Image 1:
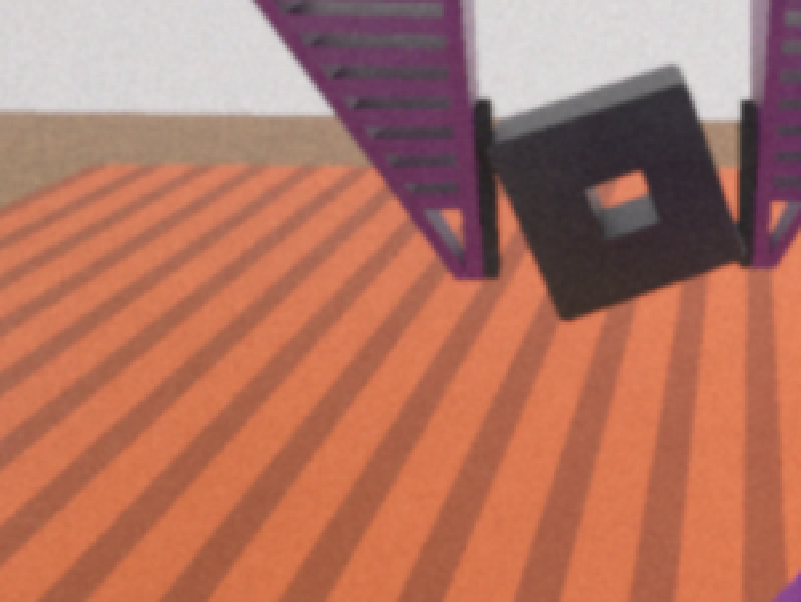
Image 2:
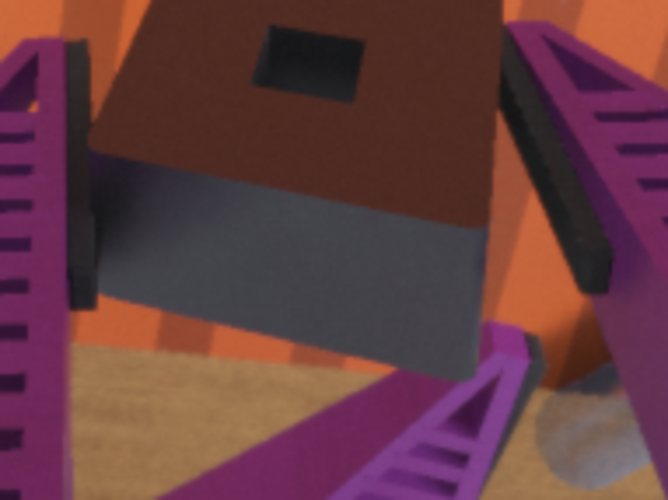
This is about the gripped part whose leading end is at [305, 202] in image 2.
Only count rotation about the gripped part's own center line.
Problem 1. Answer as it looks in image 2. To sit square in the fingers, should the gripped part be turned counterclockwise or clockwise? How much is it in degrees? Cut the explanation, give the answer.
counterclockwise, 19°
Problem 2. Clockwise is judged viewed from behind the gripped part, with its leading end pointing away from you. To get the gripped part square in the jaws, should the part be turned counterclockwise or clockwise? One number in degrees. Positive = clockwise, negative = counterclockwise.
-19
